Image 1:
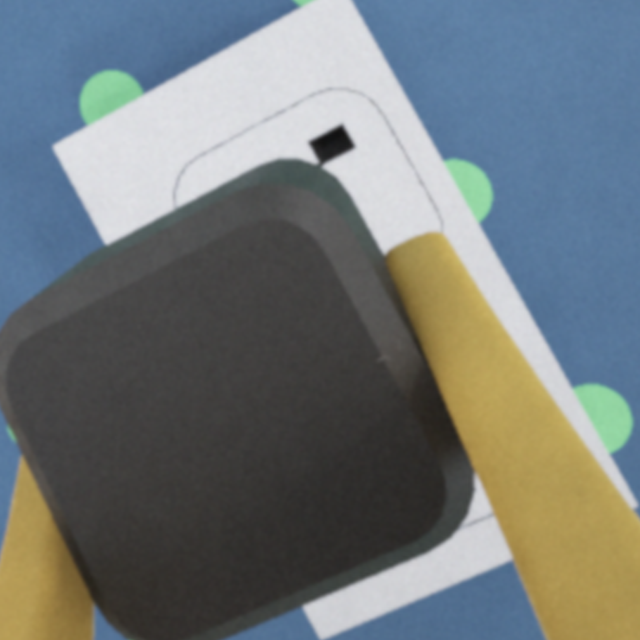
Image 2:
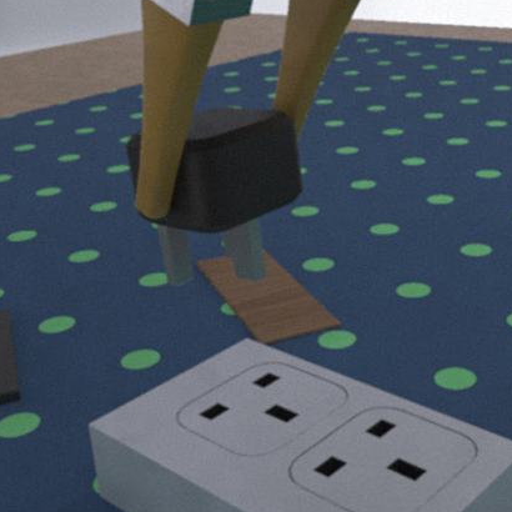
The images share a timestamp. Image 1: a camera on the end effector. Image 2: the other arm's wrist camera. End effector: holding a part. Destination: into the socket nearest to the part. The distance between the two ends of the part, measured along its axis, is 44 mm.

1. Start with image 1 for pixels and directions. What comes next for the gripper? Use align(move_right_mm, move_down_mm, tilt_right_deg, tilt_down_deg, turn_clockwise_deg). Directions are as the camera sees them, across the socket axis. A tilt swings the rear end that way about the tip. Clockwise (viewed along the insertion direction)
align(5.4, -0.4, 2, 3, 0)
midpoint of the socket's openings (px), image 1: [305, 215]
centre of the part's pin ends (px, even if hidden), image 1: [263, 294]
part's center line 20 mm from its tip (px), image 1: [246, 342]
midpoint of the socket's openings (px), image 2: [263, 405]
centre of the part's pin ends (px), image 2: [232, 273]
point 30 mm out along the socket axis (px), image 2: [255, 314]
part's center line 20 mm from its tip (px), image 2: [222, 206]
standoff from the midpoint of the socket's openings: 44.1 mm
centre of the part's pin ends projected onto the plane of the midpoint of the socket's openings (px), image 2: [246, 410]
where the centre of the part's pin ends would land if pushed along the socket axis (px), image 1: [276, 216]
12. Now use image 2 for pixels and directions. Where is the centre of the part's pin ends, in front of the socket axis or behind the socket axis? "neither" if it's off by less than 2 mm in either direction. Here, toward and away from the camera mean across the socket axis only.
neither
